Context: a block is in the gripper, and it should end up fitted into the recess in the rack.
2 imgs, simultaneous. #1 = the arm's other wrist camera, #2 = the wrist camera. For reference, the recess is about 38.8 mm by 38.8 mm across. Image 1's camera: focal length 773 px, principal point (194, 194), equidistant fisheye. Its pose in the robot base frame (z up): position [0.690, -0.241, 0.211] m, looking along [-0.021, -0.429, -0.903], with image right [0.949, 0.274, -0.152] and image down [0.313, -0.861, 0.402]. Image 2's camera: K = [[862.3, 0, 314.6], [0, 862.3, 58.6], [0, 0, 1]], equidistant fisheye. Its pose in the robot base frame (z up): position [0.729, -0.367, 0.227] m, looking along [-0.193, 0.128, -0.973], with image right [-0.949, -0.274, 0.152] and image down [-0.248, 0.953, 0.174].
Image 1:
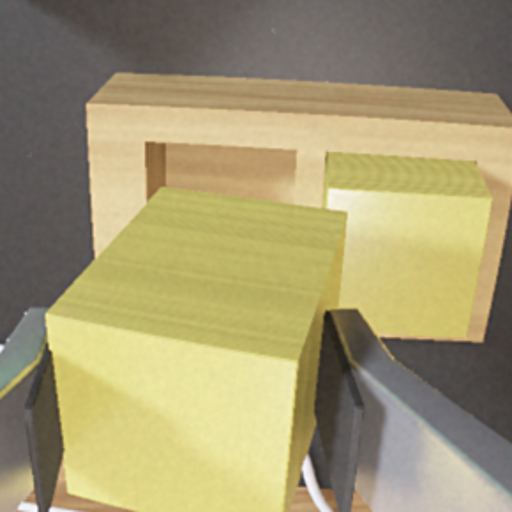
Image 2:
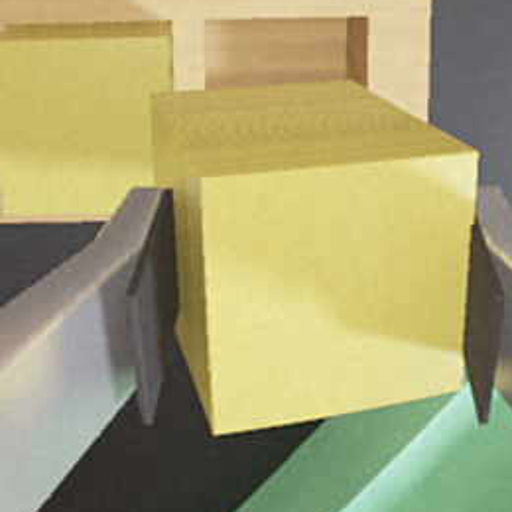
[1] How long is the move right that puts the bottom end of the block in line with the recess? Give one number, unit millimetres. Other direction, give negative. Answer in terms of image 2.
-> 11.7

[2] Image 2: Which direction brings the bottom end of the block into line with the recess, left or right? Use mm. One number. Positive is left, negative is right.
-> -11.7

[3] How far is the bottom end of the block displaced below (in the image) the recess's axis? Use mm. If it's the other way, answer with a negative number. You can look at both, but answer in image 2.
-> 6.2

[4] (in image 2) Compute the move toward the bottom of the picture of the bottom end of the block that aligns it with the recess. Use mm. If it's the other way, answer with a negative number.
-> -6.2
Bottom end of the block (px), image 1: (249, 281)
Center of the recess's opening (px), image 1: (219, 214)
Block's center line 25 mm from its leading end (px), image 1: (214, 348)
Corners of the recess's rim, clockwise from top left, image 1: (144, 141), (297, 149), (289, 284), (148, 273)
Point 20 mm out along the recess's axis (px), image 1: (208, 250)
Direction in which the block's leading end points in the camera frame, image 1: [0.31, -0.38, 0.87]
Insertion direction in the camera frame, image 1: [0.15, -0.40, 0.90]
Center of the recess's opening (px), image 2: (287, 99)
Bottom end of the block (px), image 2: (254, 184)
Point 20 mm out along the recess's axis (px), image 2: (298, 119)
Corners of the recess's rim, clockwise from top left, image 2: (203, 19), (368, 15), (366, 173), (207, 180)
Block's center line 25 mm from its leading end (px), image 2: (291, 231)
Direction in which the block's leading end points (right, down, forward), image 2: [-0.31, -0.17, 0.94]
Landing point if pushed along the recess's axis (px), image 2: (238, 126)
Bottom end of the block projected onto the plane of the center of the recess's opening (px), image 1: (264, 196)

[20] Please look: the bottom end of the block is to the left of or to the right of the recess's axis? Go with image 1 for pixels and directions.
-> Right

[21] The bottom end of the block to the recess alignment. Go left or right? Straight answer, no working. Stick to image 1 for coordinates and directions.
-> Left

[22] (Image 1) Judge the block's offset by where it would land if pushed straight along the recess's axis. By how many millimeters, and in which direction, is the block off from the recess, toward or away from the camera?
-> 8.2 mm toward the camera
